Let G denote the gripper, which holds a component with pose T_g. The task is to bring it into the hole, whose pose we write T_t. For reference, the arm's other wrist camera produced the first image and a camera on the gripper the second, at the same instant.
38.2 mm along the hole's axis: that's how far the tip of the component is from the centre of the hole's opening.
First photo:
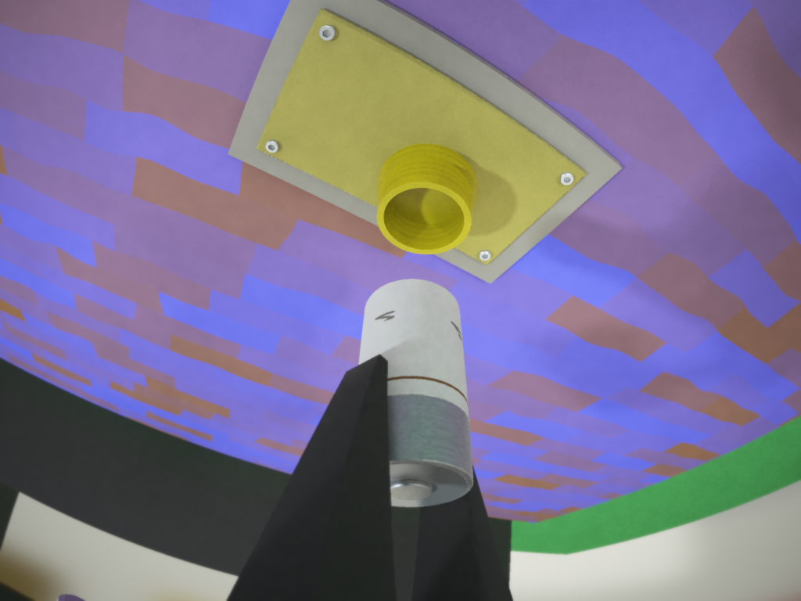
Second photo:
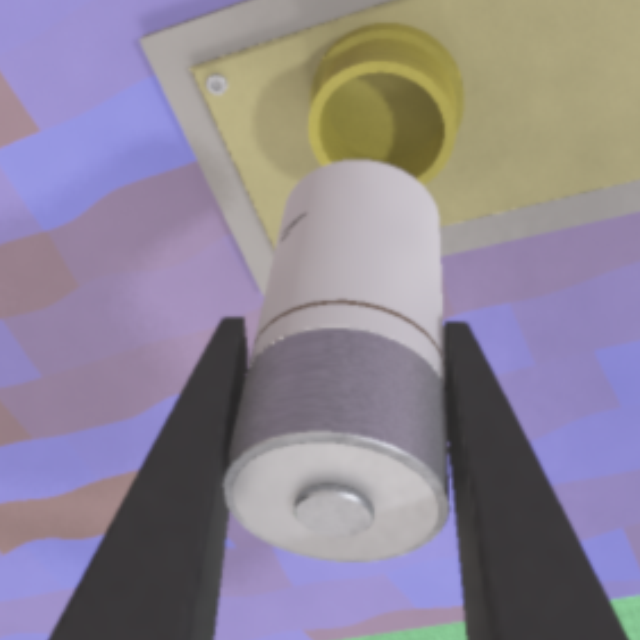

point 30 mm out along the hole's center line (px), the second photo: (368, 203)
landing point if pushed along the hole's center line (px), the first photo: (422, 222)
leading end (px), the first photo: (412, 313)
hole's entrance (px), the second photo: (380, 131)
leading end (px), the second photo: (360, 222)
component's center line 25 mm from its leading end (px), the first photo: (411, 389)
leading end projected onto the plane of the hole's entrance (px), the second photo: (378, 127)
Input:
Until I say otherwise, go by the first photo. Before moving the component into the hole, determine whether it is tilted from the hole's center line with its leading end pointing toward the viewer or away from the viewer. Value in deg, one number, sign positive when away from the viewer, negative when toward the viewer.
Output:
7
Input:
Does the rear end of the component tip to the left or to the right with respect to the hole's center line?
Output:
right
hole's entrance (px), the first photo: (423, 220)
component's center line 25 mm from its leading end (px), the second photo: (350, 337)
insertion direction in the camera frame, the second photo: [0.14, -0.46, 0.88]
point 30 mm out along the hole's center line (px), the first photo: (416, 289)
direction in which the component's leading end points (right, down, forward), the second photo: [0.10, -0.58, 0.81]
